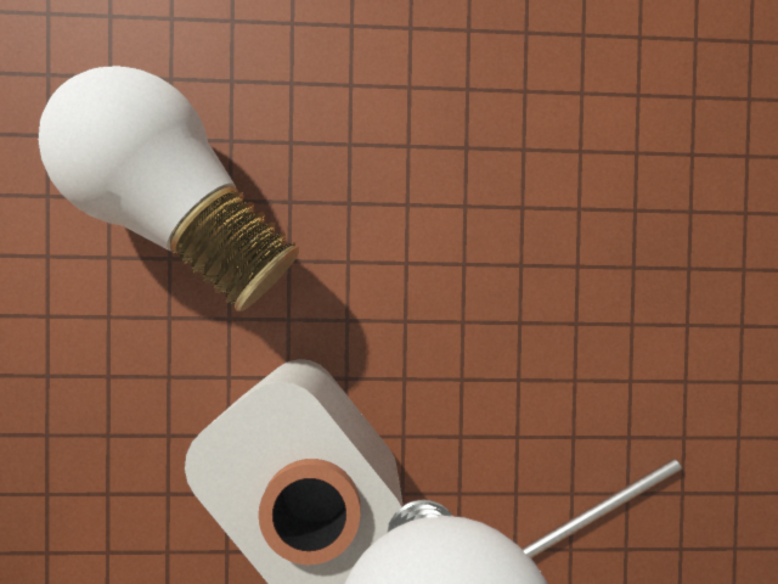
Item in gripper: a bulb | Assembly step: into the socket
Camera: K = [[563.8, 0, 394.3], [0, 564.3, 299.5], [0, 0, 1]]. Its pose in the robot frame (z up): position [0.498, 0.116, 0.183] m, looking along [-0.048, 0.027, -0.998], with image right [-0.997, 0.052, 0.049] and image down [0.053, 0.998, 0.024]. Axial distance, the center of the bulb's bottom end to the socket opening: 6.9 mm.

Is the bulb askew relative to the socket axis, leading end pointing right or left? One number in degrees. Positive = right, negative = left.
0
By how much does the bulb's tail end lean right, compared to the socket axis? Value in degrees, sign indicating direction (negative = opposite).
0
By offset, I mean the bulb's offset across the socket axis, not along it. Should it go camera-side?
Yes.
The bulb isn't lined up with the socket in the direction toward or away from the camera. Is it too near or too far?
Too far
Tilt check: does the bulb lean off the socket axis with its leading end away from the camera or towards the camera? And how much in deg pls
0°
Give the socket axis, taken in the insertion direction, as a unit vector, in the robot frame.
[0.00, 0.00, -1.00]
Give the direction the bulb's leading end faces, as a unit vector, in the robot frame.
[0.00, 0.00, -1.00]
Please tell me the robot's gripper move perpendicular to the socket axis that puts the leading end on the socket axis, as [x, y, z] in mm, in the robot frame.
[26.5, -3.5, 0.0]
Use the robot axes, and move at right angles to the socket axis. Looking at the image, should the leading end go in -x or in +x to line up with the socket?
+x
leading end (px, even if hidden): [422, 533]
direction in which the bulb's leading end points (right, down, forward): [-0.05, -0.03, 1.00]
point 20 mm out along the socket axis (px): [299, 554]
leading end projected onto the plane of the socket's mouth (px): [420, 521]
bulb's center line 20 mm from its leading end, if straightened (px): [432, 578]
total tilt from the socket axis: 0°
